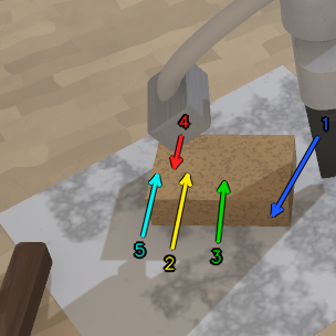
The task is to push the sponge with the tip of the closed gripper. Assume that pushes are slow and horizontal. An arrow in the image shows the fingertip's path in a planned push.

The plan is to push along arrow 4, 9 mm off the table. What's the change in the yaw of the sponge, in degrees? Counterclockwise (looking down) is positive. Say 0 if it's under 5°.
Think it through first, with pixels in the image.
The push goes from (181, 136) to (174, 167).
In the image, it goes mostly down.
The center of mass is at (224, 179). Projected to the push's height, it's at (225, 184).
The push's line passes left of the center of mass.
Pushing down, left of the center of mass, turns it counterclockwise.
Answer: 17
